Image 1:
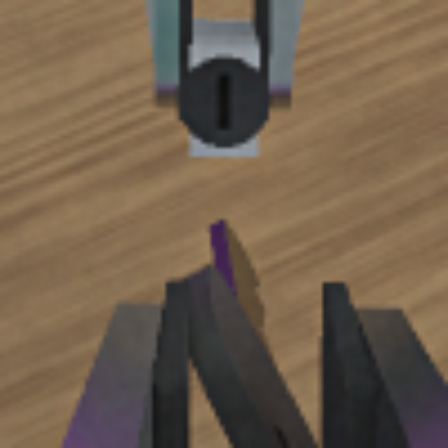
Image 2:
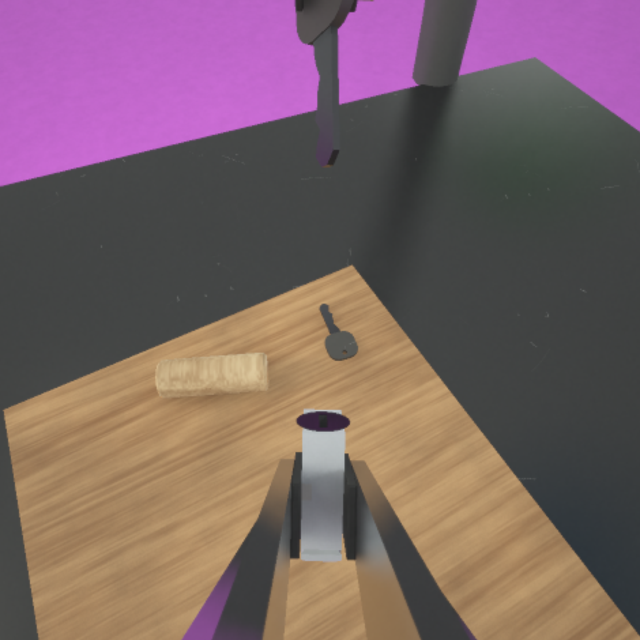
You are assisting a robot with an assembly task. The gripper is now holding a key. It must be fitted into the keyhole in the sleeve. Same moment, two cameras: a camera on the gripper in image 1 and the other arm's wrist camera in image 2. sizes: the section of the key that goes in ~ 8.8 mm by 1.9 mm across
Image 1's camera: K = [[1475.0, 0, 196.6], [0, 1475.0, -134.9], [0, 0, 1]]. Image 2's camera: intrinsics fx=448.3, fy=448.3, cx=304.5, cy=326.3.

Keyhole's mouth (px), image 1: (224, 102)
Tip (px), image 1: (233, 246)
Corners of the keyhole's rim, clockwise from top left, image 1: (217, 73), (231, 73), (230, 130), (216, 130)
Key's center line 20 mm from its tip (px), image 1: (245, 312)
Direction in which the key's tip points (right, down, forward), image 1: [-0.03, -0.07, 1.00]
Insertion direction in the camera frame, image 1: [0.00, -0.02, 1.00]
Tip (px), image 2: (327, 166)
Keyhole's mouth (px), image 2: (323, 421)
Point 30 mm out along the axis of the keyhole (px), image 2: (325, 311)
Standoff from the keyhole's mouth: 67.0 mm
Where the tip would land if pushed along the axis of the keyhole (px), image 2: (322, 415)
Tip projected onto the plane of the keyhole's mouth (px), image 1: (225, 129)
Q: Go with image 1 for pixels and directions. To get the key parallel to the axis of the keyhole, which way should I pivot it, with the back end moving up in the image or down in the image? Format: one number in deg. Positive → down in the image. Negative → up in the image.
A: -3
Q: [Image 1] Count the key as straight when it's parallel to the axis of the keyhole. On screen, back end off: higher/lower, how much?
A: Lower, 3°
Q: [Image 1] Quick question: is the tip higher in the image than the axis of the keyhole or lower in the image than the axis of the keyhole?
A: Lower
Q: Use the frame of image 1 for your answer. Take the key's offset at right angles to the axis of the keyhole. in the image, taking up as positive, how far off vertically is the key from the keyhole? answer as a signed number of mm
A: -4.4 mm
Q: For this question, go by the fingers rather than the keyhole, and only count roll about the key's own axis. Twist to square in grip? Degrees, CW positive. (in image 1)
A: +30°
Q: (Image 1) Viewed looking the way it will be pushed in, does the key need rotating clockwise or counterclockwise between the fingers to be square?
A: clockwise
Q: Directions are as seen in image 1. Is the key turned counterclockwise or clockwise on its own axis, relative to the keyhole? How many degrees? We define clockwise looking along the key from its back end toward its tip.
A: 30° counterclockwise
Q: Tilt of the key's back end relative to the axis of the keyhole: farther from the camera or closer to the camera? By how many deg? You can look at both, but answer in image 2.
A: 3° farther
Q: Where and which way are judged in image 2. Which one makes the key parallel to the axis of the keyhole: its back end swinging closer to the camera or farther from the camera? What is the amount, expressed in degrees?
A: 3° closer
